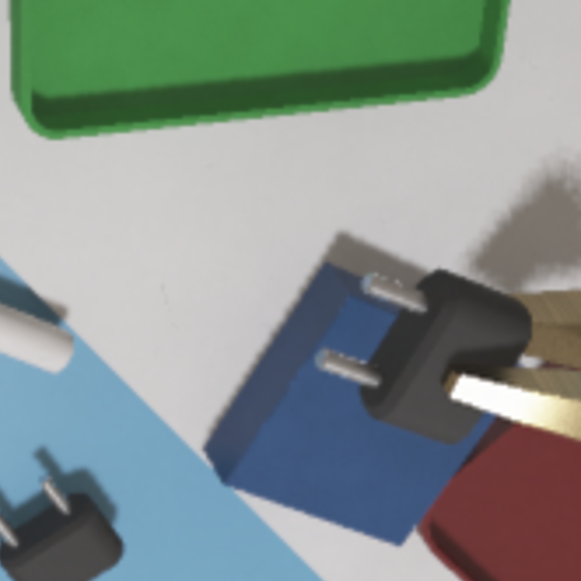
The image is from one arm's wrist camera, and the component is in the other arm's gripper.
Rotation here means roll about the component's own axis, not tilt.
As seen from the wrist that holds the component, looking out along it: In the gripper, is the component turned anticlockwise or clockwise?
Clockwise
